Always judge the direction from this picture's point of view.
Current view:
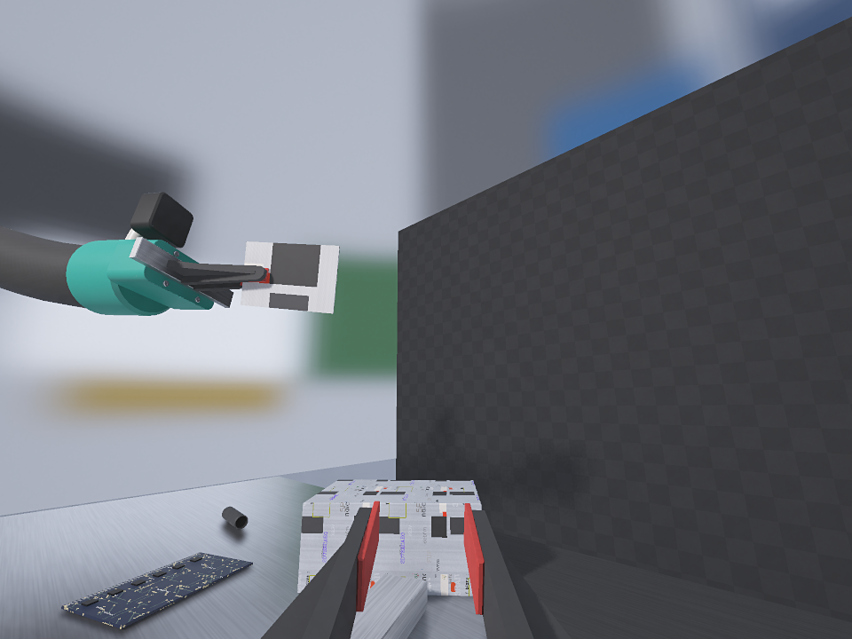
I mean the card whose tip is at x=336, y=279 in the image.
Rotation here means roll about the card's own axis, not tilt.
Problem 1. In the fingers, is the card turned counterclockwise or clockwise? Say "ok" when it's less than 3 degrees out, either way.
Counterclockwise

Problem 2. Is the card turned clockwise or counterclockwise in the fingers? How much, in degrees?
Counterclockwise, 18 degrees
